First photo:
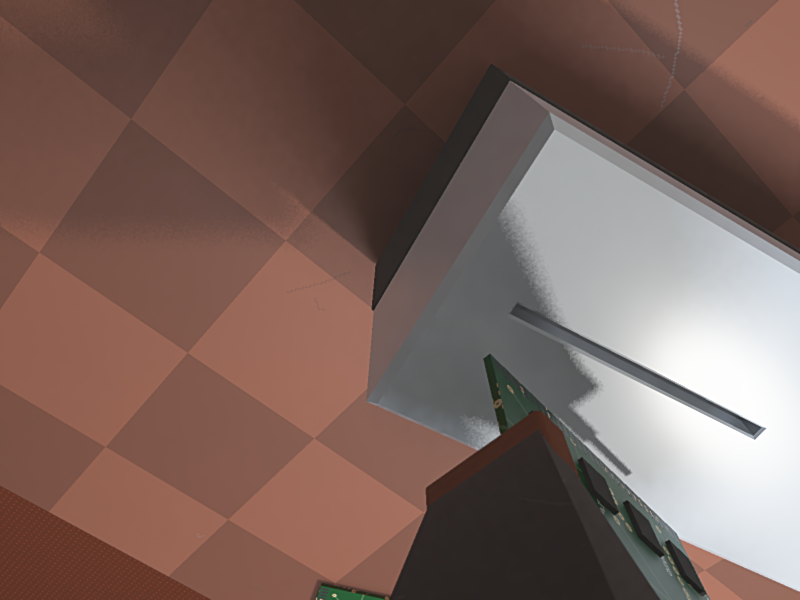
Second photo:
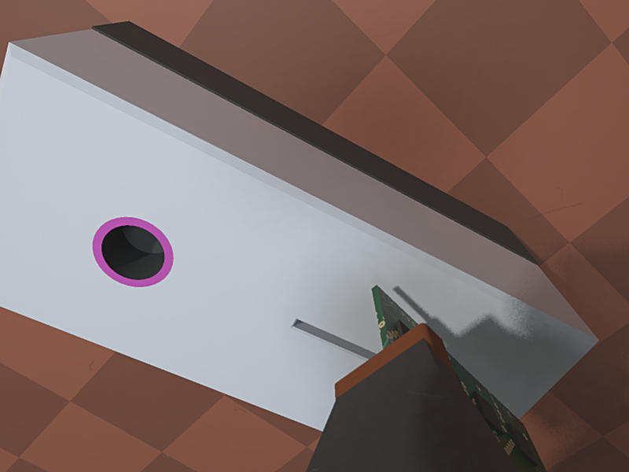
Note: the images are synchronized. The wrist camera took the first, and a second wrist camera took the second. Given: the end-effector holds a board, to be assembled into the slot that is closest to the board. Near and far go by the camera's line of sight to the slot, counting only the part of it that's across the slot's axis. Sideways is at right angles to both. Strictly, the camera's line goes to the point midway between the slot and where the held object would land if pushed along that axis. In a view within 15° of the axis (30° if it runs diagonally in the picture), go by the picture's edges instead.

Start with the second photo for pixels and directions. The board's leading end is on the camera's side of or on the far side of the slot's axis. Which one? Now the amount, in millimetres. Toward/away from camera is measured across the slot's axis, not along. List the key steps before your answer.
The second photo: leading end at [453, 361], slot at [393, 367]
The first photo: leading end at [587, 452], slot at [642, 374]
Let g be the gap along the axis, d the offset away from the second photo's camera, and s the offset to the right in the second photo
s ≈ 15.5 mm
In the second photo it looks 1.2 mm out along the axis: 0.68 g + 0.73 d - 0.06 s = 1.2
In the first photo it looks 8.0 mm out along the axis: 0.63 g - 0.74 d - 0.23 s = 8.0
Solving: g = 10.4 mm, d = -6.8 mm
So: 6.8 mm to the camera's side
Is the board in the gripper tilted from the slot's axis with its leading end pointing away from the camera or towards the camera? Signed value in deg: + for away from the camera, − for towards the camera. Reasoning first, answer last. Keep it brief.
If it were straight, the board would be seen about 44° from end-on
It's seen about 44° from end-on
Its back end leans 44 - 44 = 0°
So: 0
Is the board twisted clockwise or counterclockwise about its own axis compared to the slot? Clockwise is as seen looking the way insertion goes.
Clockwise
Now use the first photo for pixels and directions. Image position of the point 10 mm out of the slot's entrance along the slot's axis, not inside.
[661, 404]
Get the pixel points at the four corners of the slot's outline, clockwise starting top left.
[517, 304], [763, 428], [754, 437], [510, 315]
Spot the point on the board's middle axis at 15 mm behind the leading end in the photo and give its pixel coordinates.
[610, 510]
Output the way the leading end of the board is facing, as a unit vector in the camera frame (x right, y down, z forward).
[0.00, -0.45, 0.89]
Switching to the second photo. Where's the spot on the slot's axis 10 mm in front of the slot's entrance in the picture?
[399, 393]
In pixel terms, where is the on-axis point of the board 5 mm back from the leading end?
[458, 375]
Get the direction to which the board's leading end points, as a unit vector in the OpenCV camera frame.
[0.00, -0.45, 0.89]
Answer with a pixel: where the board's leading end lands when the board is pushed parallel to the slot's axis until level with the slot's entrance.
[443, 335]
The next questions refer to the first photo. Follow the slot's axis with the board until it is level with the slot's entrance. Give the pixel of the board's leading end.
[573, 419]
